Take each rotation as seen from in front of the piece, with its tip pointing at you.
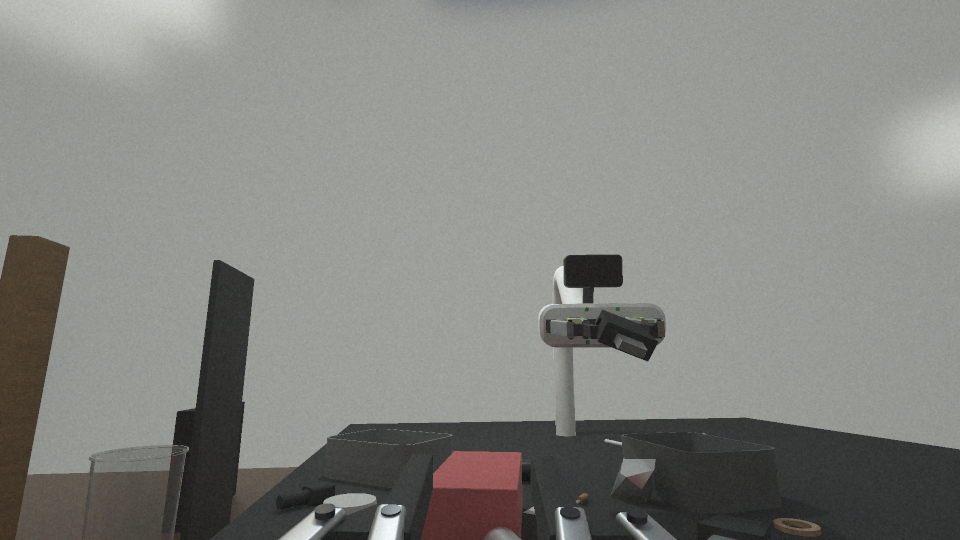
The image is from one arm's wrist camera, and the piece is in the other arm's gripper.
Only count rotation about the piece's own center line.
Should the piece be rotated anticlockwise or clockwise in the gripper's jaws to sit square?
anticlockwise
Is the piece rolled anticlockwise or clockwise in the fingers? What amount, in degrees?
clockwise, 23 degrees
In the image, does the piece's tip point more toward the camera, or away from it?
toward
